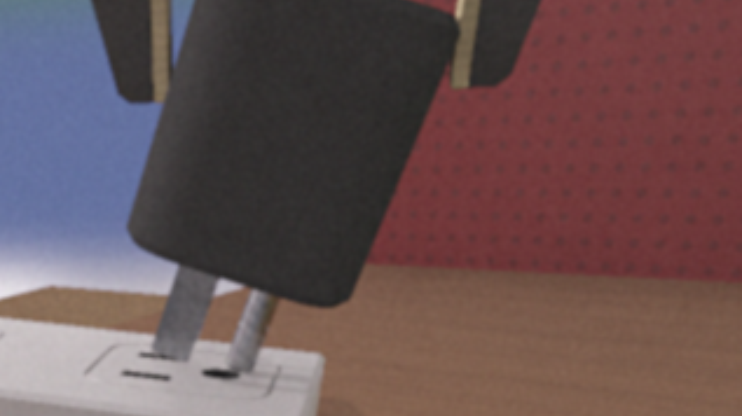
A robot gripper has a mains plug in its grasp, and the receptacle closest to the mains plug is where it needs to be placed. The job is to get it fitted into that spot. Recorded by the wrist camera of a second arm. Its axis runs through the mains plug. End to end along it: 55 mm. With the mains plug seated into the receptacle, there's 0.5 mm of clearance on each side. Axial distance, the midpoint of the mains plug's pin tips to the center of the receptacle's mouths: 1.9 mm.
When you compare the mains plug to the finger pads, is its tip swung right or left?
Left
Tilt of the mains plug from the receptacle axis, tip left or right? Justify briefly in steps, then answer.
Tip at [204, 356]
50 mm back along its center line: [323, 23]
If it were straight, that would be at [244, 10]
The difference has a component of 79.9 px right
At about 7.16 px/mm, that's 79.9 / 7.16 = 11.2 mm
Its rear end leans asin(11.2 / 50) = 13° that way, so its tip points left
Answer: Left
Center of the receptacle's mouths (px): [184, 369]
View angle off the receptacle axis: 75 deg
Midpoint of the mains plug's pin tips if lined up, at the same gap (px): [186, 358]
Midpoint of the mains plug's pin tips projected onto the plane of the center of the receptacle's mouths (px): [202, 368]
